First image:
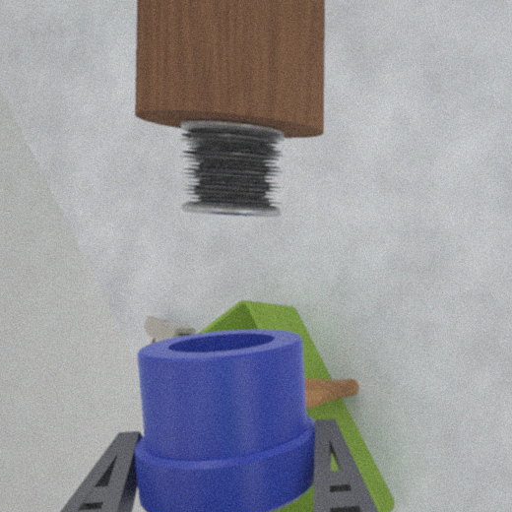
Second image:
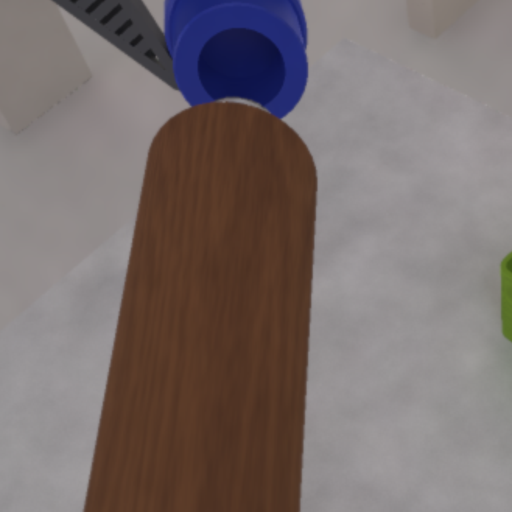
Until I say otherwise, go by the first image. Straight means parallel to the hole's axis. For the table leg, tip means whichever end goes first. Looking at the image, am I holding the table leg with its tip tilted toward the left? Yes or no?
Yes

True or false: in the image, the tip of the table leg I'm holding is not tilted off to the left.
False

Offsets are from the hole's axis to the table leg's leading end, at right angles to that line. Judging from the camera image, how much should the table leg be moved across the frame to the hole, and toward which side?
2.8 mm toward the left

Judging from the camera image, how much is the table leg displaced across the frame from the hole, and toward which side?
2.8 mm toward the right

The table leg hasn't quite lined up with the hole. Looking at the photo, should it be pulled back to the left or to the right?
It should be pulled back to the left.

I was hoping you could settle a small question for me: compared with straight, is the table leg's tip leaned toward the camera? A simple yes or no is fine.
No
